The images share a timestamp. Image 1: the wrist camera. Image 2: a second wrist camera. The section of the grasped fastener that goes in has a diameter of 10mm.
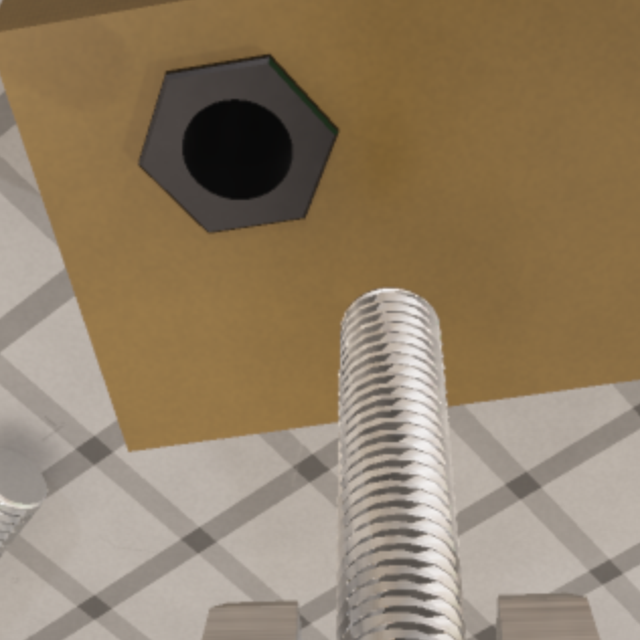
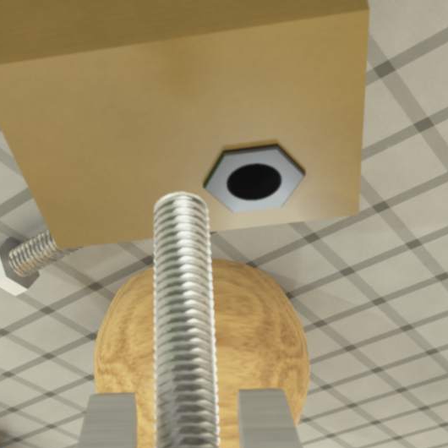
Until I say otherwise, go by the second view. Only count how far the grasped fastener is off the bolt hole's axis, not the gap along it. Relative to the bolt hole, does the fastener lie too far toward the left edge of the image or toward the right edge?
It lies too far toward the left edge.
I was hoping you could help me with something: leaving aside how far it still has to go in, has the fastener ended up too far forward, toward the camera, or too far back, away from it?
forward
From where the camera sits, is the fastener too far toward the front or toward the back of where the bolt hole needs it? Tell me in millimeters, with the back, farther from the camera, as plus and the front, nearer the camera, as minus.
-12.5 mm
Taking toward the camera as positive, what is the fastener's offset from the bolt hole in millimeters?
12.5 mm
